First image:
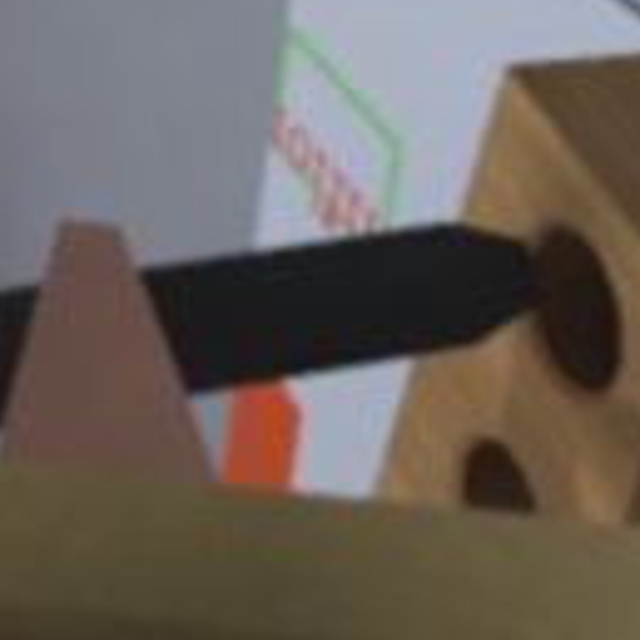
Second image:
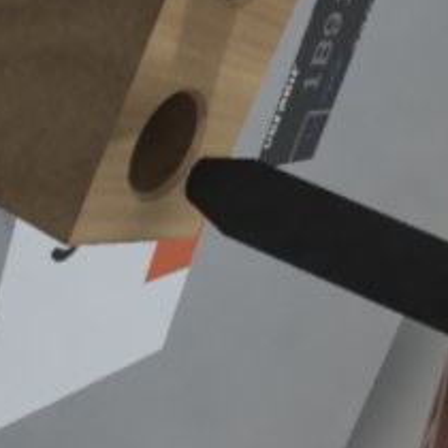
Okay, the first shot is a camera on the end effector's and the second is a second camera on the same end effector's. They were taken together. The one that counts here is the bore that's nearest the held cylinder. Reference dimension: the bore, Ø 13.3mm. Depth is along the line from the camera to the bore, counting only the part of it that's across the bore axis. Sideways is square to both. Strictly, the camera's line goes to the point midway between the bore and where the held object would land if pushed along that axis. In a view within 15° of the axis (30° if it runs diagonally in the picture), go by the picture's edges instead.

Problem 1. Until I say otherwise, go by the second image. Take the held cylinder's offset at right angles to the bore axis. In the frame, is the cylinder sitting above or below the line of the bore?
Below
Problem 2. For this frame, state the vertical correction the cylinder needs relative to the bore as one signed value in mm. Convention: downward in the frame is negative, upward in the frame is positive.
+2 mm
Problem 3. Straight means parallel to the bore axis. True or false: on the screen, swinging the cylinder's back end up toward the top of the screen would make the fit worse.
True
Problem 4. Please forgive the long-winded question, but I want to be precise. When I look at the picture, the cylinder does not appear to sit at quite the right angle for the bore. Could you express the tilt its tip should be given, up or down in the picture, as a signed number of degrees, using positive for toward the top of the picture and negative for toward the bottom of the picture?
+5°
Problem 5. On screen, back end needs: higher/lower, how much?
Lower, 5°
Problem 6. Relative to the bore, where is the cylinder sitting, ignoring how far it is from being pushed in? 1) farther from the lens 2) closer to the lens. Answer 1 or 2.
1
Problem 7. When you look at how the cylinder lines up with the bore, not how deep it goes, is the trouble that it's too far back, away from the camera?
Yes
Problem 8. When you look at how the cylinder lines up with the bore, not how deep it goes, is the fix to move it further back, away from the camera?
No
